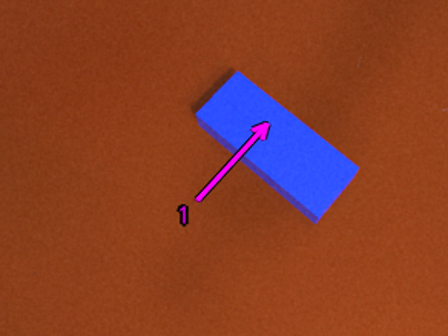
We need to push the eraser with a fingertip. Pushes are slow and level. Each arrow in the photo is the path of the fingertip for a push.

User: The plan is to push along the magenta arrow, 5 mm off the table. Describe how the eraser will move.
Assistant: It slides, and turns clockwise by about 35° (seen from above).
